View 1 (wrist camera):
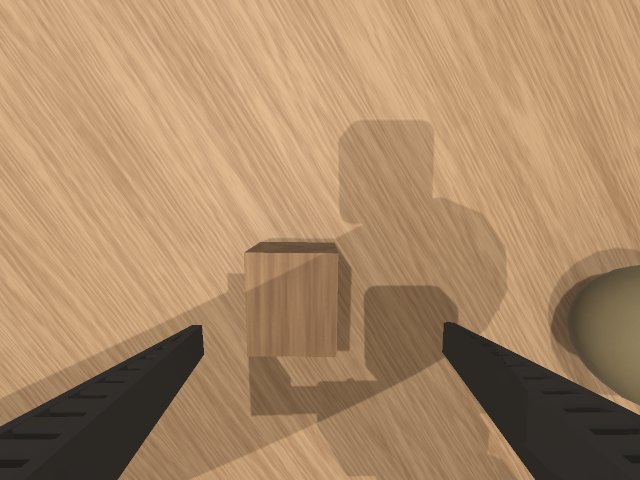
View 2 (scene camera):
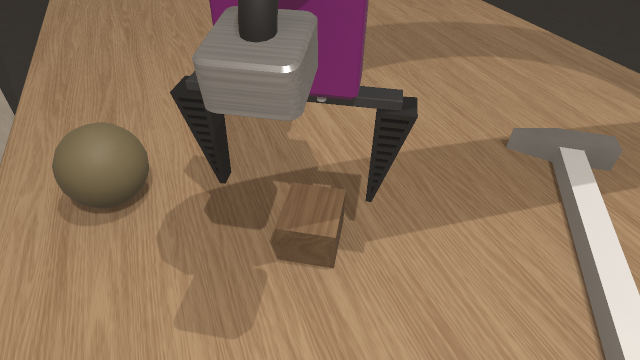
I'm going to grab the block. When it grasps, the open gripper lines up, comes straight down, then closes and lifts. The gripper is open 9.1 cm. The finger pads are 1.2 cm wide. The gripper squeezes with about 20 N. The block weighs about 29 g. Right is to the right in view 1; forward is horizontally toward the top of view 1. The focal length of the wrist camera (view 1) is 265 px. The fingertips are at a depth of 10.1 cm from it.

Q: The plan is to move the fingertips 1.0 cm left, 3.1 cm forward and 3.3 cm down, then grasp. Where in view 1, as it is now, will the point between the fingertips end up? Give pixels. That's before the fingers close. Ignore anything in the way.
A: [301, 244]

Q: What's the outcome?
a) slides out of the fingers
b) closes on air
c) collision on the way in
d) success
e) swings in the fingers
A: d

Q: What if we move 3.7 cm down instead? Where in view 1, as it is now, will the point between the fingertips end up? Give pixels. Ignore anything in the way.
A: [322, 302]

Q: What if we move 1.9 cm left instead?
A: [272, 338]

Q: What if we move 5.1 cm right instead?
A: [456, 338]
